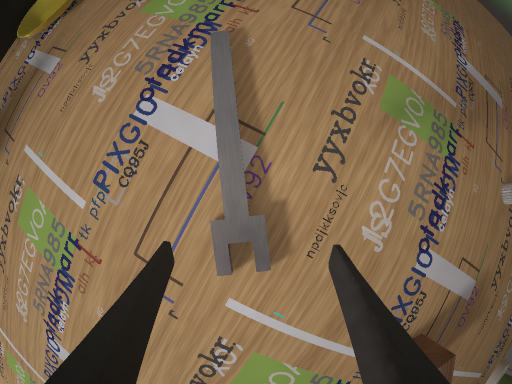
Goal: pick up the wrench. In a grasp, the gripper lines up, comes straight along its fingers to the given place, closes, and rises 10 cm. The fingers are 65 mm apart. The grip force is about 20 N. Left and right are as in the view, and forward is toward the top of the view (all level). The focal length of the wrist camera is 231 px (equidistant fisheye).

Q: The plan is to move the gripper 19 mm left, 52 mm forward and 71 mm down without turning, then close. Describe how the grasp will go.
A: It's held firmly, and lifts cleanly.

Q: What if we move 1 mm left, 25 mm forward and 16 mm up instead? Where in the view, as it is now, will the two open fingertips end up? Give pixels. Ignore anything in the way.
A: (155, 187) and (344, 191)

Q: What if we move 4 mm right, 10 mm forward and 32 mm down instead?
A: (198, 225) and (317, 227)

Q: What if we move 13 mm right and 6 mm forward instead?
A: (202, 239) and (358, 239)

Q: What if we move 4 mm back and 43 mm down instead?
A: (196, 248) and (306, 250)

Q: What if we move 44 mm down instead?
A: (197, 240) and (306, 242)

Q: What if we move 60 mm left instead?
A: (68, 240) and (183, 255)
